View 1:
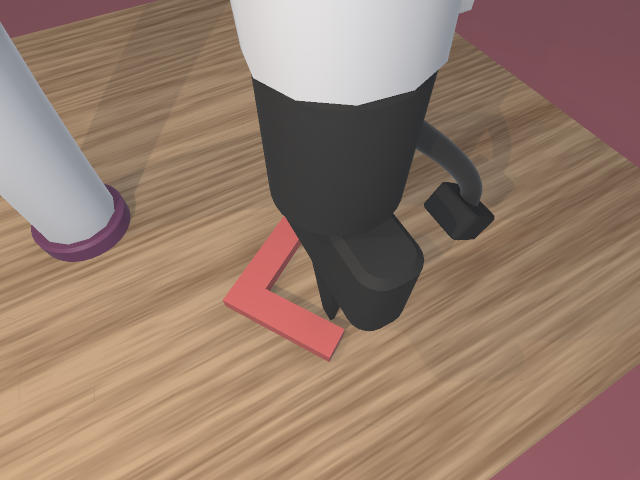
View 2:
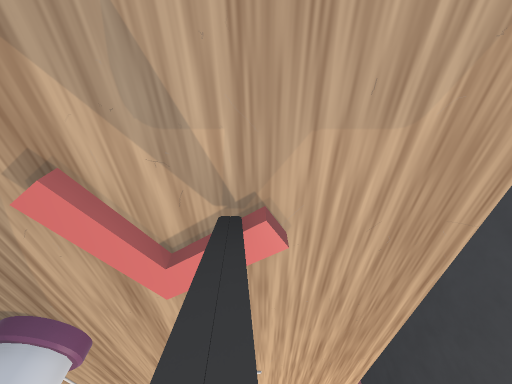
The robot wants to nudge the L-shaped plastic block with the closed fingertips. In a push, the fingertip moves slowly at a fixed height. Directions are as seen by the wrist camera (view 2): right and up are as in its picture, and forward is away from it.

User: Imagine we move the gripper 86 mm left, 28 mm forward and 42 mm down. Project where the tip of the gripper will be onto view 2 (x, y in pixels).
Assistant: (118, 270)

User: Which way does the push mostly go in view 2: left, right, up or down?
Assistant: left

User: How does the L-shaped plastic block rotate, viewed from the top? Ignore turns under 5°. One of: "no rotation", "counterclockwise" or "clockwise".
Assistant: no rotation
